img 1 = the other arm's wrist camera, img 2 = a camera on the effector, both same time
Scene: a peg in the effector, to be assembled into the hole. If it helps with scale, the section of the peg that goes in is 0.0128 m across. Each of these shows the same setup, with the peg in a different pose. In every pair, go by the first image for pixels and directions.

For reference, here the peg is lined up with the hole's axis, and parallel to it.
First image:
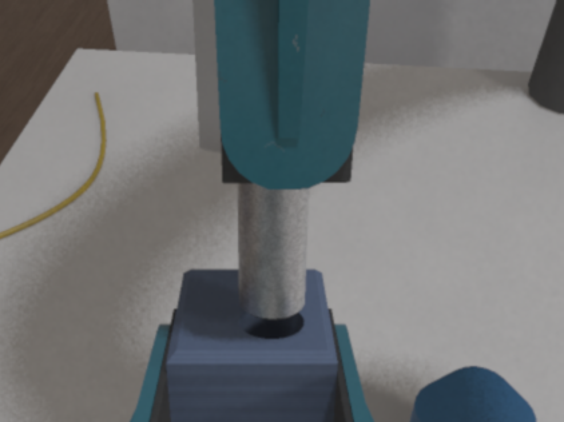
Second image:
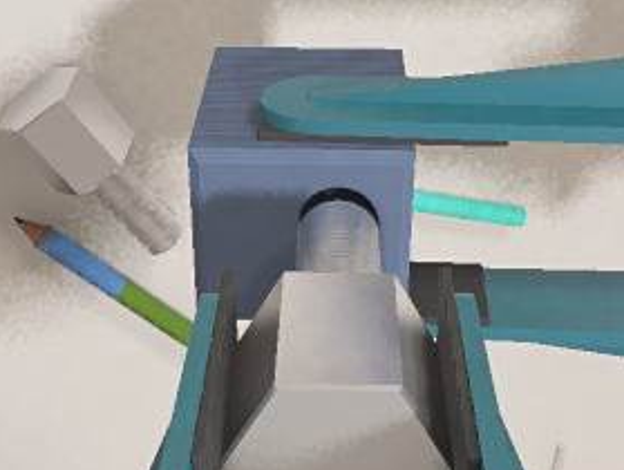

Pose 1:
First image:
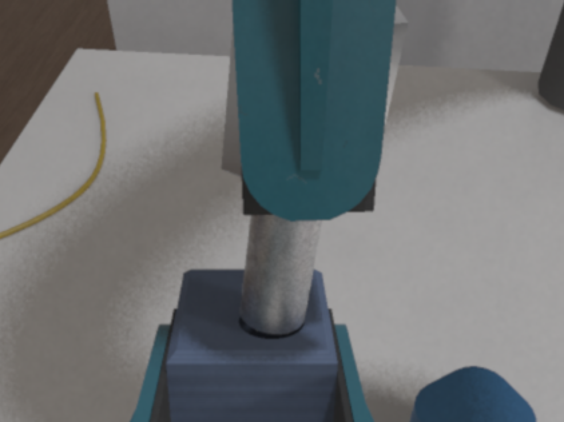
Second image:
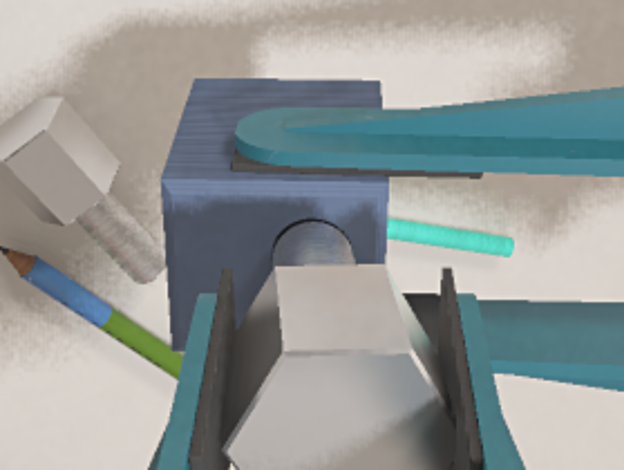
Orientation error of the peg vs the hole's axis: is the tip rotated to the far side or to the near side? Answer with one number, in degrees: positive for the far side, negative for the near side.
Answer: +5

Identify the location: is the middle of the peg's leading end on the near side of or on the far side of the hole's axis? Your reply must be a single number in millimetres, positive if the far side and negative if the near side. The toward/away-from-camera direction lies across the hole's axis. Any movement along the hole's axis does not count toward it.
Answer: 0.0
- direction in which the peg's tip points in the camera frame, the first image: [-0.11, 0.79, 0.60]

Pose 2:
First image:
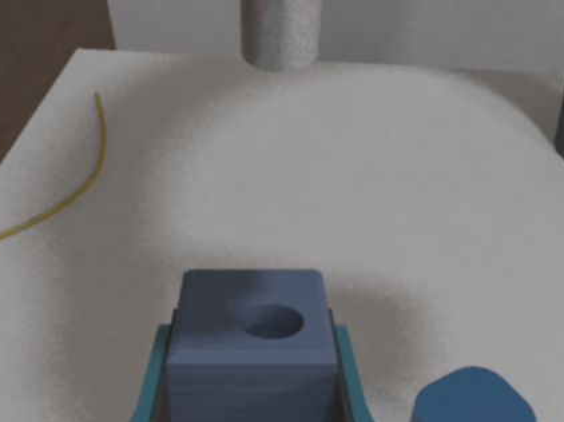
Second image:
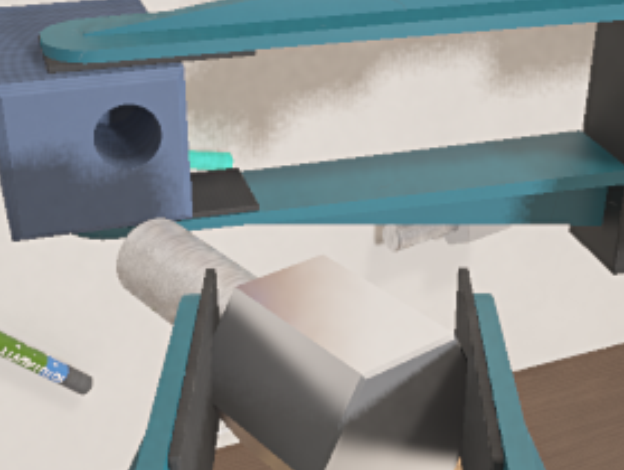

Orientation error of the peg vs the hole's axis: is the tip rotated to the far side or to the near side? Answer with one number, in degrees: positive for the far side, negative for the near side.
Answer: +20

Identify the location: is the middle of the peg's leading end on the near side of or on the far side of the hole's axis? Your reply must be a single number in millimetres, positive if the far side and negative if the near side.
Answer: +5.2
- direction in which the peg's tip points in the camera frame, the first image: [0.00, 0.61, 0.79]

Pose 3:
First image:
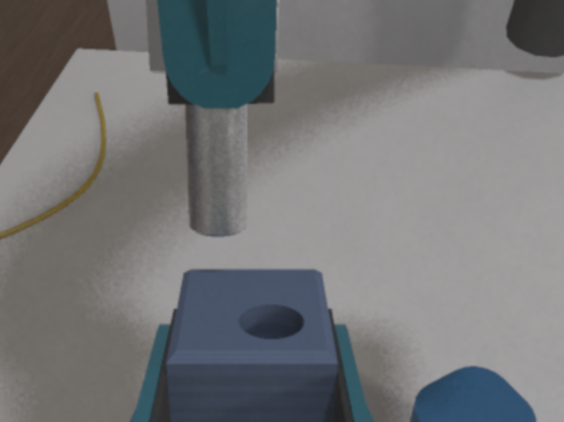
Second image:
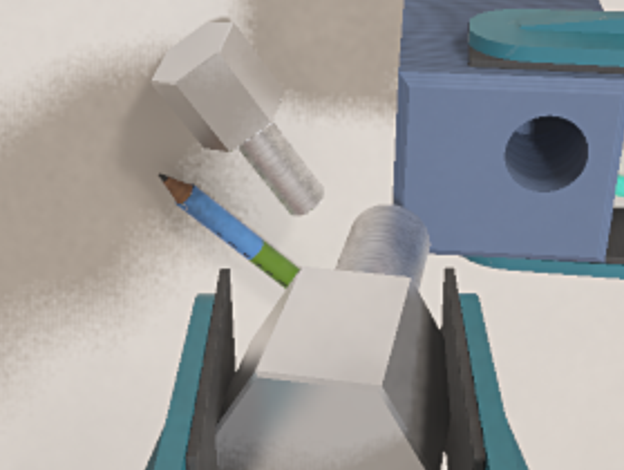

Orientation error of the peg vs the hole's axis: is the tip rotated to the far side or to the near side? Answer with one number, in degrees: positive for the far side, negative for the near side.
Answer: -6

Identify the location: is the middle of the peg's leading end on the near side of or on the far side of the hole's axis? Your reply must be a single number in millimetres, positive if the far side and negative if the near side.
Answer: +24.1
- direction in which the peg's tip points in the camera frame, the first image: [-0.01, 0.90, 0.43]
